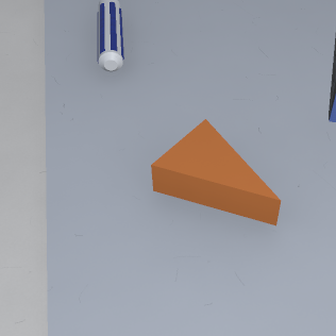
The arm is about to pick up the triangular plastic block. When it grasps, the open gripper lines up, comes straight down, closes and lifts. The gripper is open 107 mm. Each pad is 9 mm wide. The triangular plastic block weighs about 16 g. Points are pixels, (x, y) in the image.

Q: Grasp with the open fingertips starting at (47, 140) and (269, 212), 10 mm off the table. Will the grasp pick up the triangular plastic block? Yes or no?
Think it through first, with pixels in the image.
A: Way in: a finger hits the triangular plastic block at (273, 199).
Answer: No
